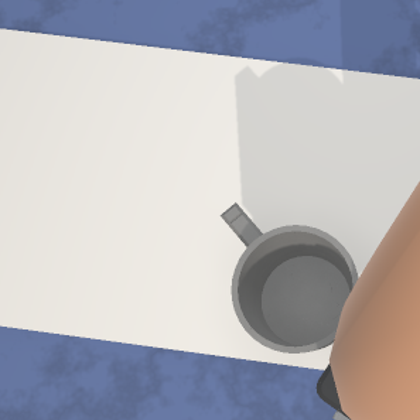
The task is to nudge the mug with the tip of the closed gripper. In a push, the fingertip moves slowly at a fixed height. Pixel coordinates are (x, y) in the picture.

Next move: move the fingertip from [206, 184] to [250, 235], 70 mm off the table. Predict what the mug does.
It slides along with almost no turn.
